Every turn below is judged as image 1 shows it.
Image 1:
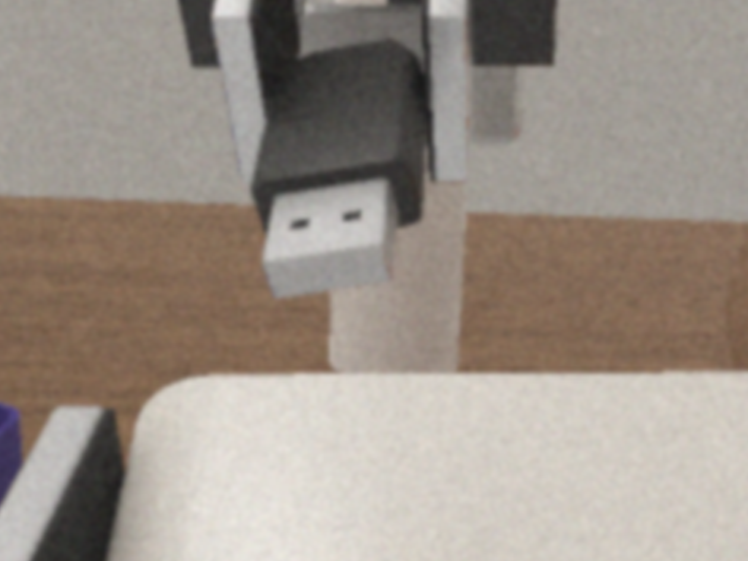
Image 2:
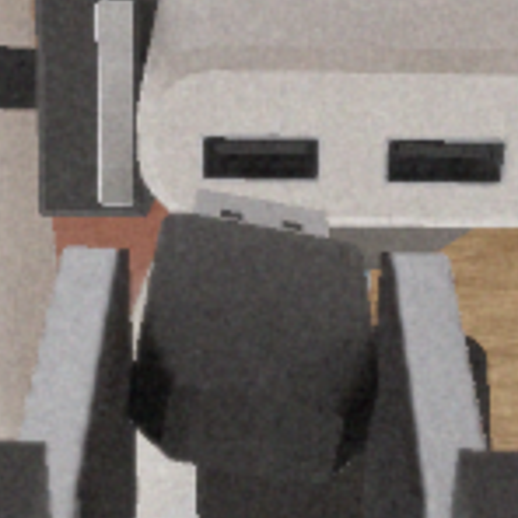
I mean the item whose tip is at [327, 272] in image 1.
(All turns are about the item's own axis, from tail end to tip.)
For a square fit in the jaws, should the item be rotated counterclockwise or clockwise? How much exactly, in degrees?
Clockwise, 10 degrees
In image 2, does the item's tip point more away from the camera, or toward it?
Away
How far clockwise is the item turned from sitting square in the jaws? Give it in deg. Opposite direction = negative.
-10
